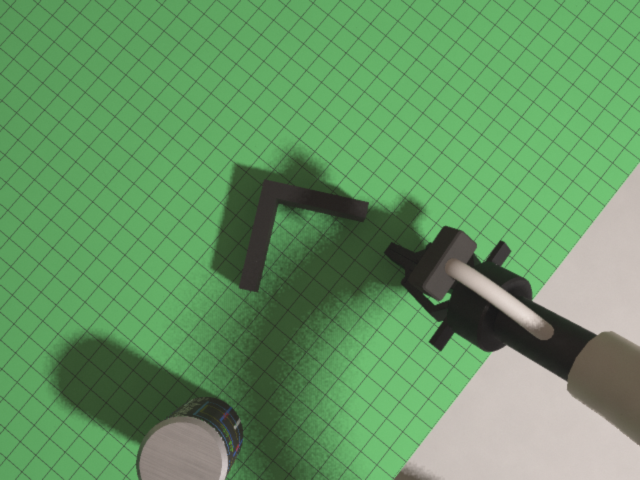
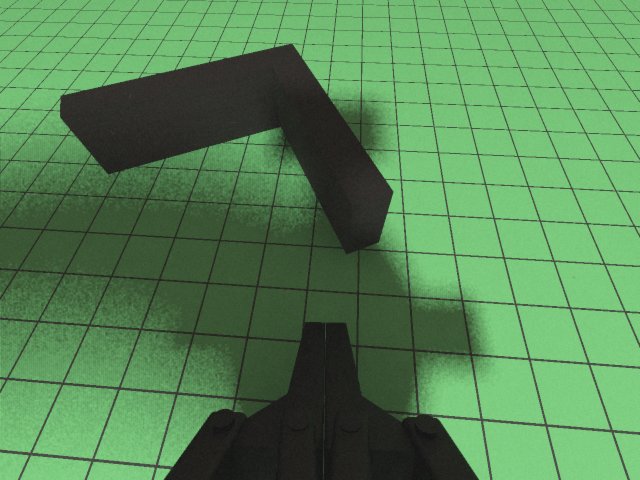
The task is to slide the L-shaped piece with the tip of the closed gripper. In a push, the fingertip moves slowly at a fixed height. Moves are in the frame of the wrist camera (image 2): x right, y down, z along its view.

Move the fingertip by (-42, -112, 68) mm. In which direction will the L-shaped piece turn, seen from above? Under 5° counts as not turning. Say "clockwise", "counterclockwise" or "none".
none

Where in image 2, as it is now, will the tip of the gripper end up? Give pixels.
(247, 102)

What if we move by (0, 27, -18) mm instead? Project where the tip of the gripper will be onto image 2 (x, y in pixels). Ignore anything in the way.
(326, 463)
